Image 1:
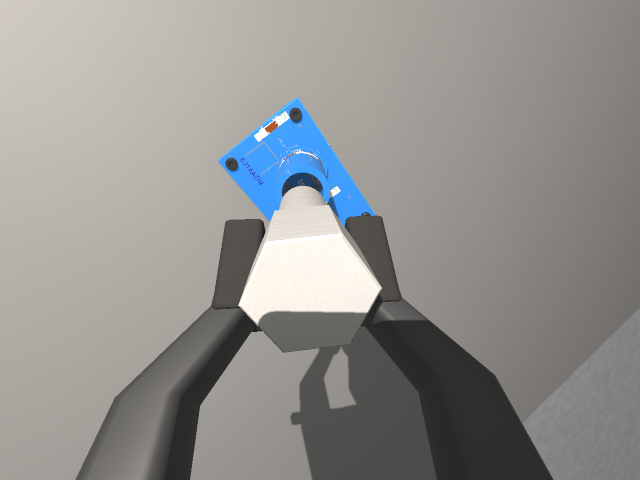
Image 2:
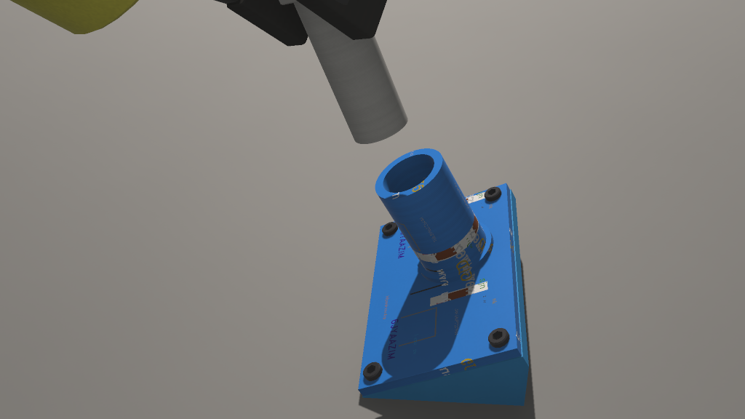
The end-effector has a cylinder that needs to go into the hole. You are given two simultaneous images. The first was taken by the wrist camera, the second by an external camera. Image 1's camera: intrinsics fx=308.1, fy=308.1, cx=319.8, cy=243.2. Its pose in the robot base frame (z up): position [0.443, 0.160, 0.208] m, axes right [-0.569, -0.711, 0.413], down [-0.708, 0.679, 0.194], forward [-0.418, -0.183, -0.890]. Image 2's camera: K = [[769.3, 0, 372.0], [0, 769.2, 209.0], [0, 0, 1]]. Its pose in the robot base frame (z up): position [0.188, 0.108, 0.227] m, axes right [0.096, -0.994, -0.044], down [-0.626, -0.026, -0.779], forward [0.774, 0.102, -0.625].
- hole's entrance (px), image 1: [302, 193]
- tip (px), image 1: [303, 209]
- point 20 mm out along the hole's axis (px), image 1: [303, 208]
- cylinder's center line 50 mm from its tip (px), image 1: [306, 250]
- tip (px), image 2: [380, 128]
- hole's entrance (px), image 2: [408, 173]
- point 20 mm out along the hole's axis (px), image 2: [381, 128]
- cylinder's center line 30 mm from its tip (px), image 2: [346, 46]
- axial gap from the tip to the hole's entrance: 20.0 mm
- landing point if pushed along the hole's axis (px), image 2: [407, 173]
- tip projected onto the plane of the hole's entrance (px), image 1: [302, 193]
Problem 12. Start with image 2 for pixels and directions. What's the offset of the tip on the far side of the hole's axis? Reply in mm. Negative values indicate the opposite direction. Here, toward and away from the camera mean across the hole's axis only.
0.1
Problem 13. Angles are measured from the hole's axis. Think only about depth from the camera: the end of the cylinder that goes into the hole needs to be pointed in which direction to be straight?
Away from the camera
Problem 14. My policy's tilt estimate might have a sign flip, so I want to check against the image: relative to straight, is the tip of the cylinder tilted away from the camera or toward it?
The tip is tilted toward the camera.
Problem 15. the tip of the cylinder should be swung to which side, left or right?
right
